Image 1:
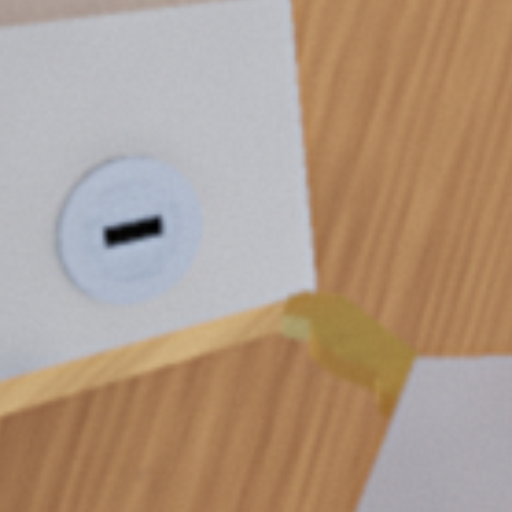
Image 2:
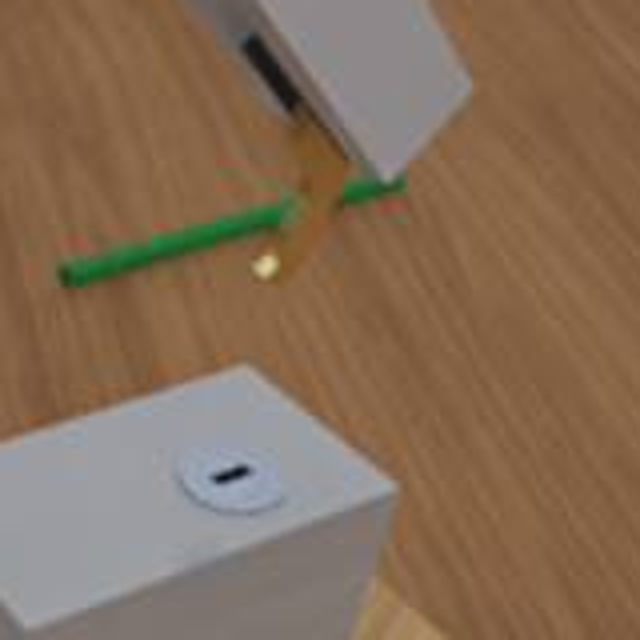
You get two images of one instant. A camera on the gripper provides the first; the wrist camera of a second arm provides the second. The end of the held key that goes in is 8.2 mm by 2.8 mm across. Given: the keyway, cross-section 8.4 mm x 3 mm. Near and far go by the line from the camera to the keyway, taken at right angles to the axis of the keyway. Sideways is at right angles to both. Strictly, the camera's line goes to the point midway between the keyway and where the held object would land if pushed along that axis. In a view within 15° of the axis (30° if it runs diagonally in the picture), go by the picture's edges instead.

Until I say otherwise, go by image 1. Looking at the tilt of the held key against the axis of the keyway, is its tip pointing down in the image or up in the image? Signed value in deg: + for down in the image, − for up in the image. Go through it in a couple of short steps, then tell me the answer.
Tip at (296, 303)
10 mm back along its center line: (348, 344)
If it were straight, that would be at (346, 324)
The difference has a component of 17.8 px down in the image
At about 9.31 px/mm, that's 17.8 / 9.31 = 1.9 mm
Its tail end leans asin(1.9 / 10) = 11° that way, so its tip points up in the image
Final answer: -11

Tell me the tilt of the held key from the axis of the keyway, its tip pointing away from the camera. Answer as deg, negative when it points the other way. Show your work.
If it were straight, the held key would be seen about 35° from end-on
It's seen about 45° from end-on
Its tail end leans 45 - 35 = 10° away from the camera, so its tip points towards the camera
Final answer: -10
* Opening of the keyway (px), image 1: (133, 231)
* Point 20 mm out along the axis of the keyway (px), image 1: (207, 262)
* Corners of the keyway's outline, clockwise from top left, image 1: (102, 227), (161, 213), (164, 235), (105, 249)
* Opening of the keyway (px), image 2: (231, 475)
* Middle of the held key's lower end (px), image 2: (270, 280)
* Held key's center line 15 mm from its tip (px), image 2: (304, 214)
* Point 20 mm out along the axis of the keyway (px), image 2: (251, 386)
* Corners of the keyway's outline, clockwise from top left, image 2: (208, 477), (244, 464), (254, 473), (219, 486)
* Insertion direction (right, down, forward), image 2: [-0.07, 0.78, 0.62]
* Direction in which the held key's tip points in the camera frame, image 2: [-0.21, 0.63, 0.75]
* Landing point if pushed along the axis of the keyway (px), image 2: (227, 475)
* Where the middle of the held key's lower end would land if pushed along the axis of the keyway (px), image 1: (127, 230)
